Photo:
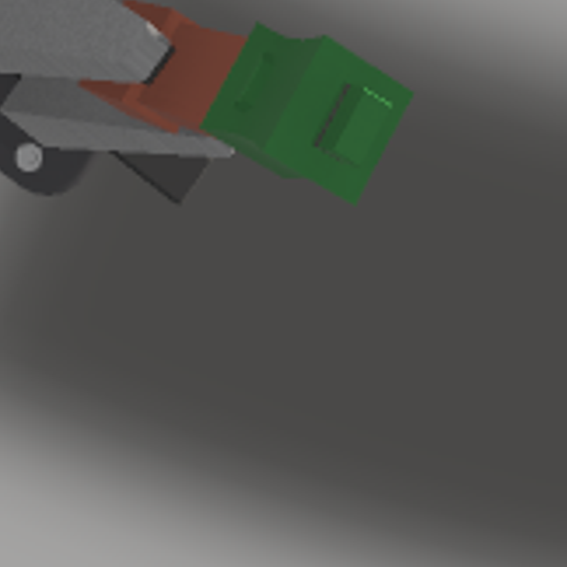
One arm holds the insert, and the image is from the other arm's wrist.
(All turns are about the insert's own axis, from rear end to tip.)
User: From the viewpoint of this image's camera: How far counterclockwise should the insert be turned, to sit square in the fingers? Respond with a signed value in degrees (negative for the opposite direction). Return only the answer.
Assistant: -8
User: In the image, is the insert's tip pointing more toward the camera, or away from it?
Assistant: Toward
